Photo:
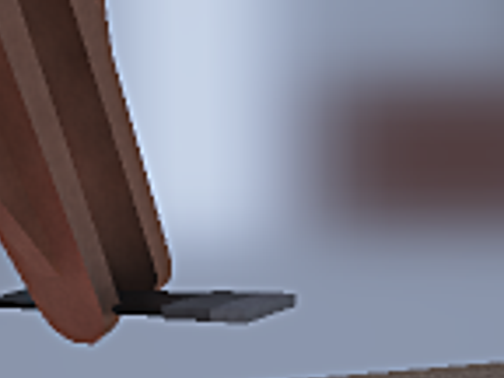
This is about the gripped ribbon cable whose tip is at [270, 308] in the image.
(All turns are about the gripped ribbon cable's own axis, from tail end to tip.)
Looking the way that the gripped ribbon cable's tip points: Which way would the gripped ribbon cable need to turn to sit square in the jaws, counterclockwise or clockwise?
Clockwise

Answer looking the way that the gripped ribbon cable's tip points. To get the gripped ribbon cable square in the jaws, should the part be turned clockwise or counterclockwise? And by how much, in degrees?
19° clockwise
